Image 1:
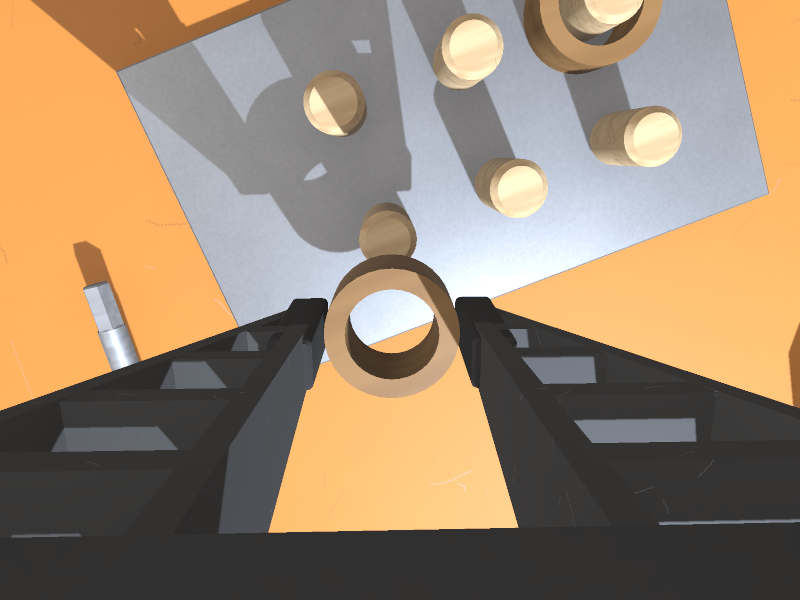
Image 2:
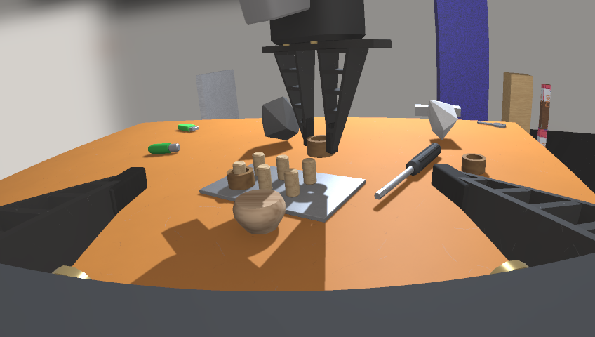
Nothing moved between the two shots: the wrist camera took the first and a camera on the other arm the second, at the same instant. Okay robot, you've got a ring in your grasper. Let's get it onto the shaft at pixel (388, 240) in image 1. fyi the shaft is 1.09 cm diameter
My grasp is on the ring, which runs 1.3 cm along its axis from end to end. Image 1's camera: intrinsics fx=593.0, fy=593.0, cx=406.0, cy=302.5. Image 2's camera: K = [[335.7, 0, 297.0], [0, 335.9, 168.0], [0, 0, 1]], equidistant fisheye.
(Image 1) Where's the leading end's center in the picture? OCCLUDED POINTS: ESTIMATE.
(391, 313)

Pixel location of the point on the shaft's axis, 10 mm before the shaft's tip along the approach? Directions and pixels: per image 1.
(388, 249)

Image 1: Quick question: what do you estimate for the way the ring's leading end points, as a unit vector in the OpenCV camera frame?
[-0.03, -0.26, 0.96]

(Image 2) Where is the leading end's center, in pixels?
(320, 153)

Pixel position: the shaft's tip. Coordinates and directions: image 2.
(308, 159)

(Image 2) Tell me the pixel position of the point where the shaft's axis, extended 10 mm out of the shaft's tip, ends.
(307, 147)

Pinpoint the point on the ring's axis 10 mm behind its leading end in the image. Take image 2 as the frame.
(320, 141)

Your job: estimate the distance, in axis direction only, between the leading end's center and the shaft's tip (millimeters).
1

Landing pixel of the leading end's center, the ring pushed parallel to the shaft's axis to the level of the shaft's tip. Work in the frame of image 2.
(321, 155)

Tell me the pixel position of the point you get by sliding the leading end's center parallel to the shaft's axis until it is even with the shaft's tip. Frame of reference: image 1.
(391, 311)

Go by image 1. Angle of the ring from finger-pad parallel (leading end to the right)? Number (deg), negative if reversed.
0.0

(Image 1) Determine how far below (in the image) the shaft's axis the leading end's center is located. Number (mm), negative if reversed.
+14

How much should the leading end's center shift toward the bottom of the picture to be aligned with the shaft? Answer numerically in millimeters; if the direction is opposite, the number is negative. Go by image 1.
-14

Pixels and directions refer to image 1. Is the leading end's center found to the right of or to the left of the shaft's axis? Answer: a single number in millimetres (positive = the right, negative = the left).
+1

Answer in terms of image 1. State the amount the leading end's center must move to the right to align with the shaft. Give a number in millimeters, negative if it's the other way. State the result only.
-1
